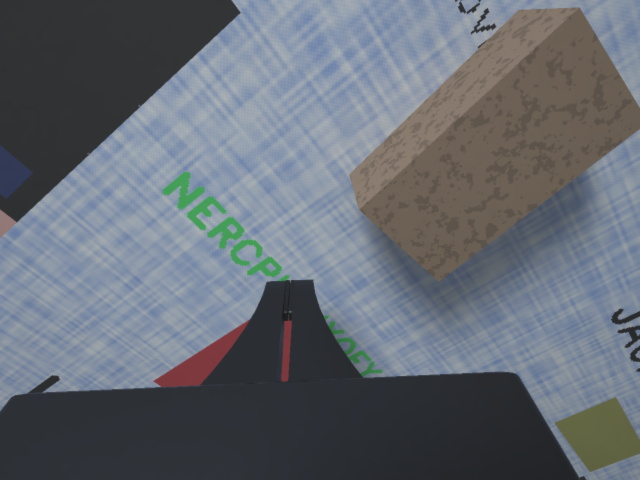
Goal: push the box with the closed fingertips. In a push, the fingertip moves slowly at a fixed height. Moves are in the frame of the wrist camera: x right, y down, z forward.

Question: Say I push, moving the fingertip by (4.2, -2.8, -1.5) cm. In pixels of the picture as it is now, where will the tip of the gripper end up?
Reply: (412, 203)

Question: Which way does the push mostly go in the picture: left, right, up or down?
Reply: right

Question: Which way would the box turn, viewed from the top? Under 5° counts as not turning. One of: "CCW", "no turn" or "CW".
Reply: no turn

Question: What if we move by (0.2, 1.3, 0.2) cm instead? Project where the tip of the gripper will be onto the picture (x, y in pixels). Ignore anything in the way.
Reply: (296, 319)

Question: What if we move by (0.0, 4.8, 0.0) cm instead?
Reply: (290, 414)
